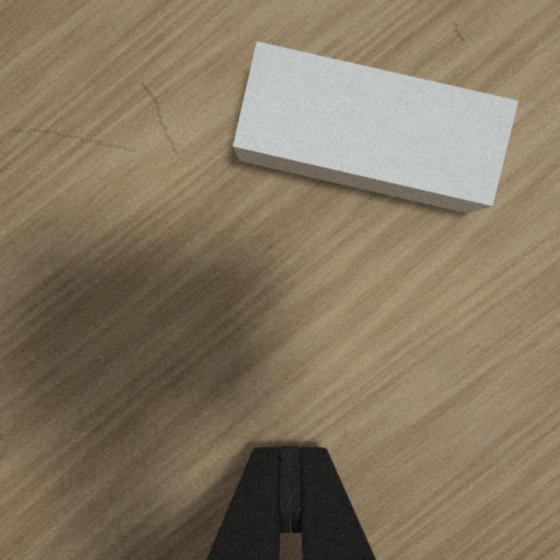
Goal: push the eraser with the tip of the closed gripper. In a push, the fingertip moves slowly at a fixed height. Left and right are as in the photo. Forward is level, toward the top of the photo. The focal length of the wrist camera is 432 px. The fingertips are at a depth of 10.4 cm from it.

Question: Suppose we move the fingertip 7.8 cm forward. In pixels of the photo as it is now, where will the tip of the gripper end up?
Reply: (289, 130)

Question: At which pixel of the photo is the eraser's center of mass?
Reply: (369, 132)

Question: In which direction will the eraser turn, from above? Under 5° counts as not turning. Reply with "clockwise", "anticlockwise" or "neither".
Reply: clockwise

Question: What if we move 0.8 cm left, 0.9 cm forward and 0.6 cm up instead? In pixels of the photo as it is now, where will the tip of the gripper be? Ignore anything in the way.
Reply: (253, 426)
